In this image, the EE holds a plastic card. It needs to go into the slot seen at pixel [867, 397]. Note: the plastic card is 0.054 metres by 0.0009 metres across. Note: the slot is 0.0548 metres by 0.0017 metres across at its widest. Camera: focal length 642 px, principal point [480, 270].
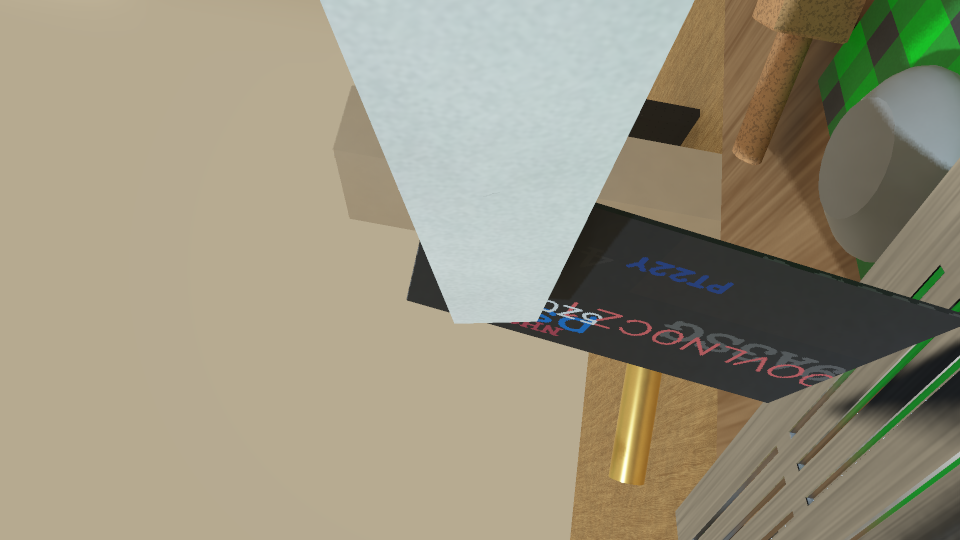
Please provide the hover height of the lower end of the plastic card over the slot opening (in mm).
4.2

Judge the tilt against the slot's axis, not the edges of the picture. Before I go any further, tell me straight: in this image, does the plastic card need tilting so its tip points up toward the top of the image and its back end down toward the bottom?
Yes

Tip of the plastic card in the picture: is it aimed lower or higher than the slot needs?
lower

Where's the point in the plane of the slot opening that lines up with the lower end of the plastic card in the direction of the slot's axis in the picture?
[872, 372]

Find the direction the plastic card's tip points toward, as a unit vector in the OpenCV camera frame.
[0.96, 0.28, 0.07]

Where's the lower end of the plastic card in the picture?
[851, 368]

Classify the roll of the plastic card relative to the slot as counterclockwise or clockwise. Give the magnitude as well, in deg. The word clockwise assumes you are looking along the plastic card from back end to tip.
19° clockwise

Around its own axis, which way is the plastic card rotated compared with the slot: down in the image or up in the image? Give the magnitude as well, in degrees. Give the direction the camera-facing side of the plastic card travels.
19° down

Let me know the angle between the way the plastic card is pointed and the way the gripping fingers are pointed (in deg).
78

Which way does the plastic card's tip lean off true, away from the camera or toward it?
Away

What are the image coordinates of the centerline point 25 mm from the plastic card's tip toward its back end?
[730, 333]

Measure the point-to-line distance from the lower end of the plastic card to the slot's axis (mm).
5.1
